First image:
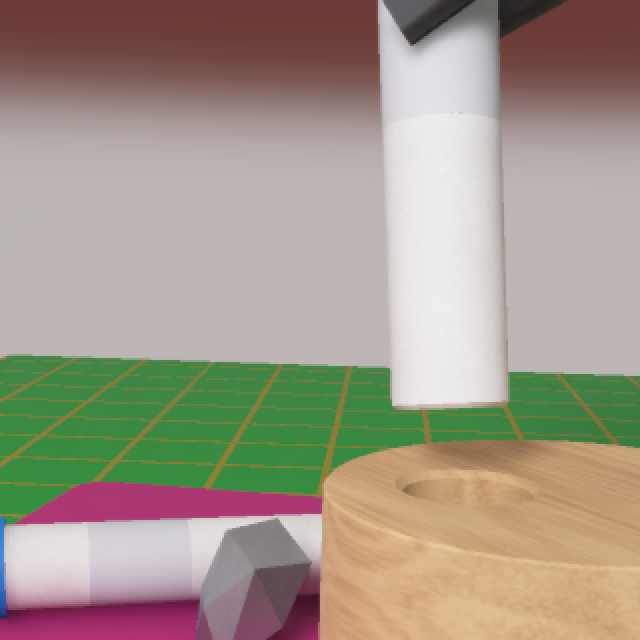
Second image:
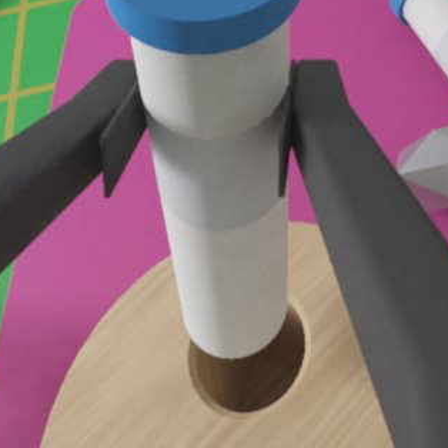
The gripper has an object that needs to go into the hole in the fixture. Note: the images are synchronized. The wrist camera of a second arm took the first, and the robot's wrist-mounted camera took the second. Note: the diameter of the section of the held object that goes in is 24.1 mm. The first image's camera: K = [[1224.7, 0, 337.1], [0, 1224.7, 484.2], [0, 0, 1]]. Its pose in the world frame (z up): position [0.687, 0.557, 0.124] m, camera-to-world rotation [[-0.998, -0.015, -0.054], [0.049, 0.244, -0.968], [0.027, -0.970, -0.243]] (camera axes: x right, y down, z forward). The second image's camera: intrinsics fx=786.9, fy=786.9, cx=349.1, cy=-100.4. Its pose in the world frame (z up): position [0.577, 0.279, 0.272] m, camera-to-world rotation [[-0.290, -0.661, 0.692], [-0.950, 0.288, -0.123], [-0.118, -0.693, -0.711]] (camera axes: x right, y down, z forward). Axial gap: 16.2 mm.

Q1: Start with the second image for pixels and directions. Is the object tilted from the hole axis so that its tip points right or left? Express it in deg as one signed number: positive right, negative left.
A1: -10

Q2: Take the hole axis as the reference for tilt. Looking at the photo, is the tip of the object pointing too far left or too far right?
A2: It's pointing too far left.

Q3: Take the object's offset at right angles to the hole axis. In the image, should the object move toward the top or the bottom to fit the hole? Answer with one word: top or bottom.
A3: bottom

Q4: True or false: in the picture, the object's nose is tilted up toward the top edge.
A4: False

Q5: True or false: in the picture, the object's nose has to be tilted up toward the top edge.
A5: True
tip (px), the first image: [450, 408]
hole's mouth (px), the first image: [468, 486]
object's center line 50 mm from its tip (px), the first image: [442, 163]
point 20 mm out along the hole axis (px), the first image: [473, 391]
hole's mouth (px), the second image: [249, 346]
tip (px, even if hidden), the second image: [236, 304]
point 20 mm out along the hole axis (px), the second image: [230, 320]
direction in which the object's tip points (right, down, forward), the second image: [-0.05, 0.77, 0.64]
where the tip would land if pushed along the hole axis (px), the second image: [250, 325]
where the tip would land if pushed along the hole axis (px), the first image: [446, 484]

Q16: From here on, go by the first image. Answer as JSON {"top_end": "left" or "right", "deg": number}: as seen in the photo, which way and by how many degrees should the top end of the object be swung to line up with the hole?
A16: {"top_end": "right", "deg": 5}

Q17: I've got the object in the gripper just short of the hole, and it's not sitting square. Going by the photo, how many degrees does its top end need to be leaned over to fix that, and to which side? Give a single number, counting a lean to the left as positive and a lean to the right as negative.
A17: -5°
